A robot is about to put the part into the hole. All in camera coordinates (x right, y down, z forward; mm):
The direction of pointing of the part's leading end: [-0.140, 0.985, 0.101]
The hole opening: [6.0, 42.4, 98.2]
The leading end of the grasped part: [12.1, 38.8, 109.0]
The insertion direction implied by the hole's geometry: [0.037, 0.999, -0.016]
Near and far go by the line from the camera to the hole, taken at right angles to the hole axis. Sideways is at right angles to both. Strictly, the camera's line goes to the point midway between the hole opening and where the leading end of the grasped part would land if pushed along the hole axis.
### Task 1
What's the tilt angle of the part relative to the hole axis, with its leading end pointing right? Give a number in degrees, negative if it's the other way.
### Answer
-11
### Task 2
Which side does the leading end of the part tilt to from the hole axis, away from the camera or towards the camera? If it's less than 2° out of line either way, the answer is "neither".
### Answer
away
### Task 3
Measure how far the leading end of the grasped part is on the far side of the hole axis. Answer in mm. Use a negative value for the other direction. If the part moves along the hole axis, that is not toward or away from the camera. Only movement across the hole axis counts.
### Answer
11.2
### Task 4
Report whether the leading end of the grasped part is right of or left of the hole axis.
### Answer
right
